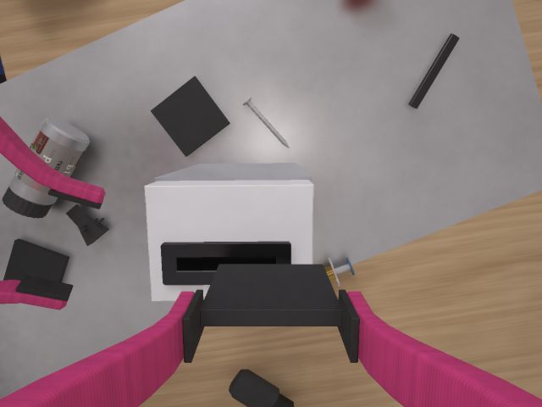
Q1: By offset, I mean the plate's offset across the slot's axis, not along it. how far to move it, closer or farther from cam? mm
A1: farther, 3.9 mm
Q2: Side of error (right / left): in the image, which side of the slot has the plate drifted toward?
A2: Right
